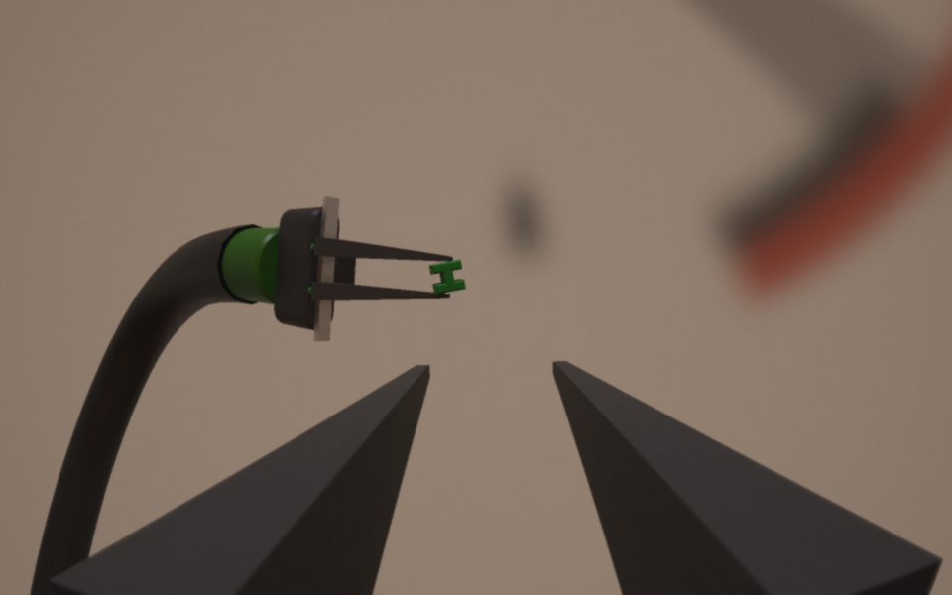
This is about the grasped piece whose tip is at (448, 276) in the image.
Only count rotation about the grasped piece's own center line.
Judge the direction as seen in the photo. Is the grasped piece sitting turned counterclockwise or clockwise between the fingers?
counterclockwise
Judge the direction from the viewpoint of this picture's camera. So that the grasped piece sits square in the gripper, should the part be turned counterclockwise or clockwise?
clockwise
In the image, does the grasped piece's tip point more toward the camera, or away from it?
toward
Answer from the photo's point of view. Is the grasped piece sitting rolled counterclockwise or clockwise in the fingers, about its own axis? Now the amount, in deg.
counterclockwise, 15°
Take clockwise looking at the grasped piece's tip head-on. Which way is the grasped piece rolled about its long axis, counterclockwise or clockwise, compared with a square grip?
counterclockwise
